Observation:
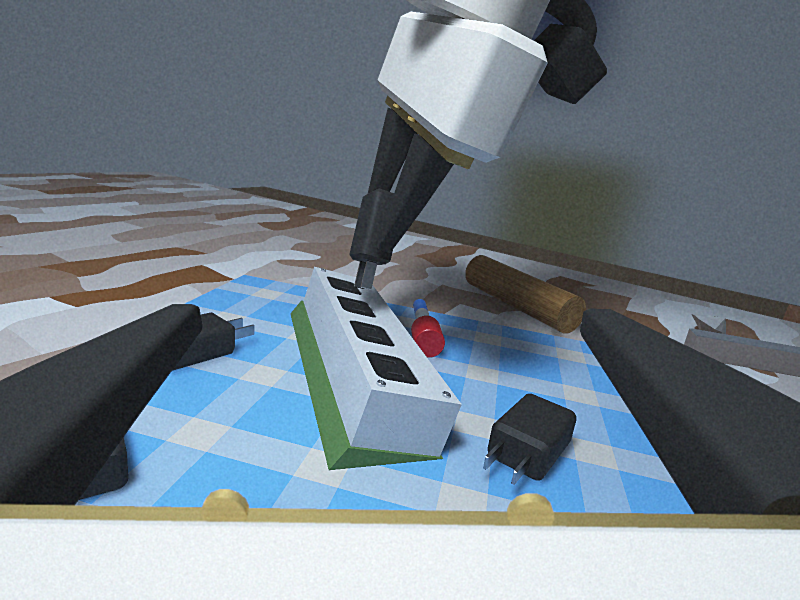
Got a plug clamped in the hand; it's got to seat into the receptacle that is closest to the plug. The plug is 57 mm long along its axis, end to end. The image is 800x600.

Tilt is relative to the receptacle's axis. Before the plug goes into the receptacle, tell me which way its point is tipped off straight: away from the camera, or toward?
Toward

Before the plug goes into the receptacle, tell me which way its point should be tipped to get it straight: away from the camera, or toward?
Away

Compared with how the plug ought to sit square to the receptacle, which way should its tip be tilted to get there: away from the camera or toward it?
Away from the camera

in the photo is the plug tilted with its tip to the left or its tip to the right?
right

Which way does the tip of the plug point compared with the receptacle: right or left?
Right
